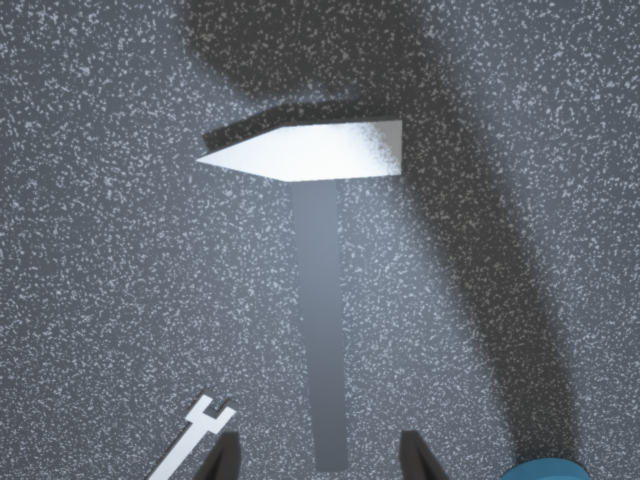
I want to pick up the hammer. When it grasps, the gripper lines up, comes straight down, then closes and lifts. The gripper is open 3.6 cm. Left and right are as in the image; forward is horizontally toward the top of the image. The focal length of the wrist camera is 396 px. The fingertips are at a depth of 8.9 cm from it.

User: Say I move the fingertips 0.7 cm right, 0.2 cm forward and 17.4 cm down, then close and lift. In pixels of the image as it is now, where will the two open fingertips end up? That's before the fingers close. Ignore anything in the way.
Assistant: [301, 206] and [358, 206]

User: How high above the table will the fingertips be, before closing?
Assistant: 1.5 cm

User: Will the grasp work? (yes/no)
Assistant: no

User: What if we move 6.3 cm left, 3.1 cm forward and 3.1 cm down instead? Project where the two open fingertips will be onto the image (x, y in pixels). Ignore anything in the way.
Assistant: [16, 262] and [150, 261]

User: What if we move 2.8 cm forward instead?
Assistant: [229, 342] and [410, 341]

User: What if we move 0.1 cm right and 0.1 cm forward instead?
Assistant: [246, 442] and [406, 440]

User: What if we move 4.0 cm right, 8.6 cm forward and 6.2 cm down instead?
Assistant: [395, 45] and [519, 44]

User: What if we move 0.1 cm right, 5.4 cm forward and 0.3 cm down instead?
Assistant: [228, 212] and [427, 211]

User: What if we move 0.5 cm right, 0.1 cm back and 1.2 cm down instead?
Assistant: [269, 407] and [410, 406]

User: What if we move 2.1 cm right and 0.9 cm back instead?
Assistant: [333, 471] and [487, 469]
